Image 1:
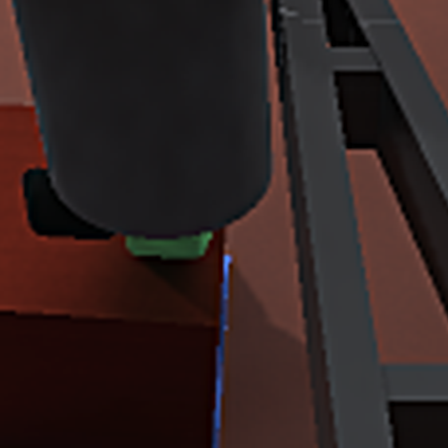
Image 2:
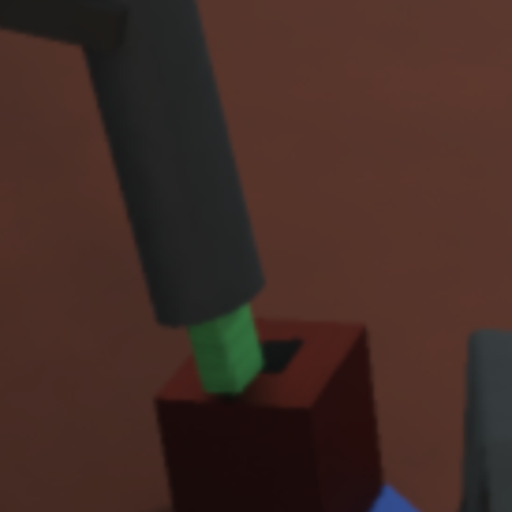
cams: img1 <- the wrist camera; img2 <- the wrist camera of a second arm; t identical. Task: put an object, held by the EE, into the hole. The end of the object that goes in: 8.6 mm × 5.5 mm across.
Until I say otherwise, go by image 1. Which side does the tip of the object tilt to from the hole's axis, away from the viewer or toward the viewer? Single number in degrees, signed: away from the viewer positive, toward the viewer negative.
7

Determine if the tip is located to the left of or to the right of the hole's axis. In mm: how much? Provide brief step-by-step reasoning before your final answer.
Tip at (168, 226), hole at (76, 204)
Gap along the axis ≈ 0.6 mm
Pushed straight in, it lands at (168, 230)
Its miss has a component of 91.3 px to the right
Scale that way ≈ 12.2 px/mm
Offset = 91.3 / 12.2 = 7.5 mm
Answer: 7.5 mm right

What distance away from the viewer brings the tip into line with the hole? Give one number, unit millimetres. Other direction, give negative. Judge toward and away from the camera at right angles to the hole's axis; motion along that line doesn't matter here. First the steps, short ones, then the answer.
Image 1: tip at (168, 226), hole at (76, 204)
Image 2: tip at (231, 379), hole at (269, 355)
Let g be the gap along the axis, d the offset away from image 1's camera, and s the offset to the right in image 1
s ≈ 7.5 mm
In image 1 it looks -2.1 mm out along the axis: 0.55 g + 0.83 d - 0.03 s = -2.1
In image 2 it looks -2.3 mm out along the axis: 0.89 g - 0.14 d - 0.42 s = -2.3
Solving: g = 0.5 mm, d = -2.6 mm
Answer: 2.6

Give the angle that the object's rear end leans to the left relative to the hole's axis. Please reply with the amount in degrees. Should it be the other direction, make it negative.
4
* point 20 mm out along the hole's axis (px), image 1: (70, 54)
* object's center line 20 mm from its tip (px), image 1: (152, 106)
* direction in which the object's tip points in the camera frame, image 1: [0.07, 0.61, 0.79]
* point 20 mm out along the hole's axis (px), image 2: (248, 206)
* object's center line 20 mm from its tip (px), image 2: (191, 224)
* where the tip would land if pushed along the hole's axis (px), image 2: (232, 384)

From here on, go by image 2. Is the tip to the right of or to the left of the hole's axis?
left

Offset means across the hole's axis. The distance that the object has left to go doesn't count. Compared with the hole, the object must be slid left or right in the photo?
Right

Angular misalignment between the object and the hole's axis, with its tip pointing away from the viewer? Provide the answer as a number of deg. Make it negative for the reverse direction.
-6

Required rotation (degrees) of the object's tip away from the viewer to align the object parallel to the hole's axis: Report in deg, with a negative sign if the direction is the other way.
6
